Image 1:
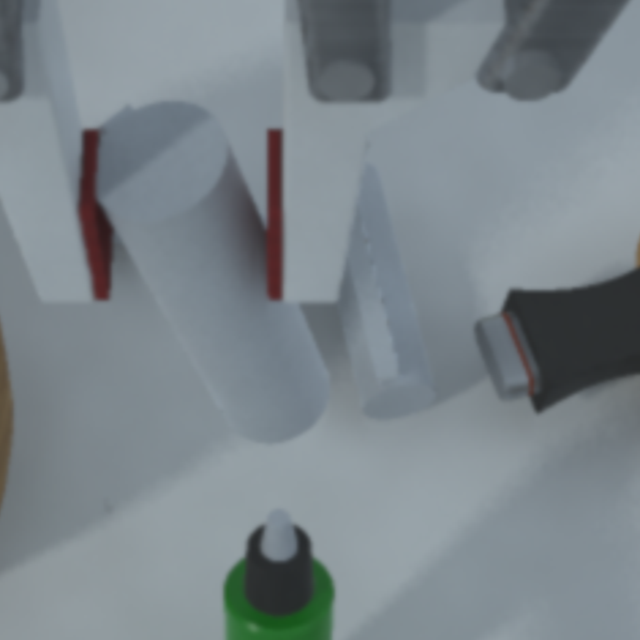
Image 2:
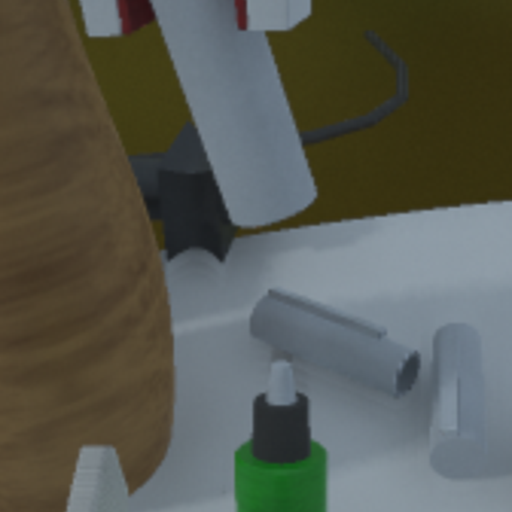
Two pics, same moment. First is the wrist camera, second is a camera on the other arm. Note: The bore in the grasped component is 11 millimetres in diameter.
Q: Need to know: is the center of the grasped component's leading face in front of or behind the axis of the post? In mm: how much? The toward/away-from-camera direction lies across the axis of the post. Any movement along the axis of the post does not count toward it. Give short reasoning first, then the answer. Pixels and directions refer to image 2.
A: Image 2: leading end at (274, 207), post at (281, 364)
Image 1: leading end at (276, 394), post at (279, 517)
Let g be the gap along the axis, d the offset away from image 2's camera, and s the offset to the right in image 2
s ≈ -1.3 mm
In image 2 it looks 24.5 mm out along the axis: 0.95 g + 0.32 d = 24.5
In image 1 it looks 15.1 mm out along the axis: 0.65 g + 0.72 d + 0.26 s = 15.1
Solving: g = 26.7 mm, d = -2.6 mm
Final answer: in front, 2.6 mm
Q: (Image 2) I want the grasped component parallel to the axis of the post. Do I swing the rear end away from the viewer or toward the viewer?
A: away
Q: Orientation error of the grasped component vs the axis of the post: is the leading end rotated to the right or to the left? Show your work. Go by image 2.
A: Leading end at (274, 207)
30 mm back along its center line: (211, 27)
If it were straight, that would be at (277, 15)
The difference has a component of 64.5 px to the left
At about 6.85 px/mm, that's 64.5 / 6.85 = 9.4 mm
Its rear end leans asin(9.4 / 30) = 18° that way, so its leading end points to the right
Final answer: right
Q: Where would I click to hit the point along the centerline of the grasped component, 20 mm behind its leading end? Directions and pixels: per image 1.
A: (234, 311)
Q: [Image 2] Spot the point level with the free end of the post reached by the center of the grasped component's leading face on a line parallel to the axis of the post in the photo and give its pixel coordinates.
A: (273, 369)
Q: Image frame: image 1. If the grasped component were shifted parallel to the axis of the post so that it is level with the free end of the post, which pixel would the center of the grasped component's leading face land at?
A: (276, 532)
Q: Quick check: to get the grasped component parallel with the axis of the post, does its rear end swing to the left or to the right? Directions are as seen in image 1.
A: right
